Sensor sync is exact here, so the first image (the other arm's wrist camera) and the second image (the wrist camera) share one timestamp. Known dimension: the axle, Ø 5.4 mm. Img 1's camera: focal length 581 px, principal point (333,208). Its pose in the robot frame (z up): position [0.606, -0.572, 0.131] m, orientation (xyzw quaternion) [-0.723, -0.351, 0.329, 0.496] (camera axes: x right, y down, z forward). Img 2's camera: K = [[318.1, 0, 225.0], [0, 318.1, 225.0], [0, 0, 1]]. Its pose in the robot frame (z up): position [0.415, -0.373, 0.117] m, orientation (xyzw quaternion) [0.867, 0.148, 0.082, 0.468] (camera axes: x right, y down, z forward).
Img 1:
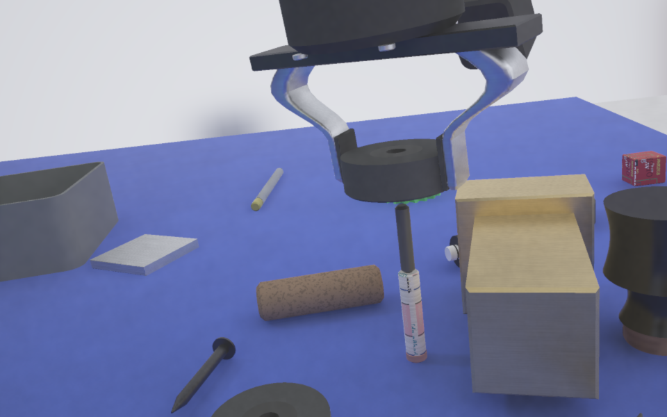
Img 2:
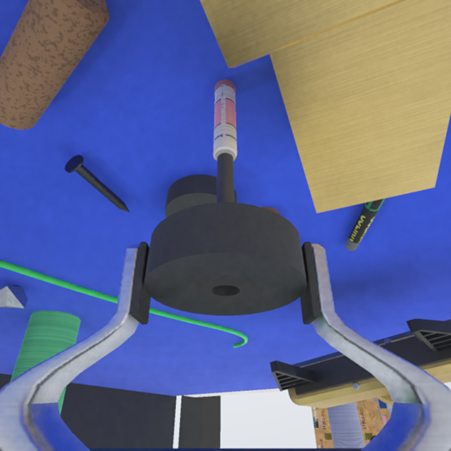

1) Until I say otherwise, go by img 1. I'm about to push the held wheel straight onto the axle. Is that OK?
Yes. It's lined up and straight, so slide it straight on.
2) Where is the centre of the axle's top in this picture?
(401,205)
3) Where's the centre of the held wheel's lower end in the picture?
(399,186)
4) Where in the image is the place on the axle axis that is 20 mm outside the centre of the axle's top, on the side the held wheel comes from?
(396,152)
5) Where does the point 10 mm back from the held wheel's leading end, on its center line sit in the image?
(396,160)
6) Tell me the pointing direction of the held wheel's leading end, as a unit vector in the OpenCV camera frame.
[0.13, 0.95, 0.29]
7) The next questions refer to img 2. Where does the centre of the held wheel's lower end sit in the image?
(225,245)
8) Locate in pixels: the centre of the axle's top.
(225,223)
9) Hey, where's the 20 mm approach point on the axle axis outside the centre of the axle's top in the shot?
(225,287)
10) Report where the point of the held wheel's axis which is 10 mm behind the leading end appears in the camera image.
(225,278)
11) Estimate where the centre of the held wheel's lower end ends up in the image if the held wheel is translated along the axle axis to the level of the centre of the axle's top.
(225,223)
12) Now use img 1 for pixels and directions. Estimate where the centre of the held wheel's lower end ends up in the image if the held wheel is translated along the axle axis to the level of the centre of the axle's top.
(401,205)
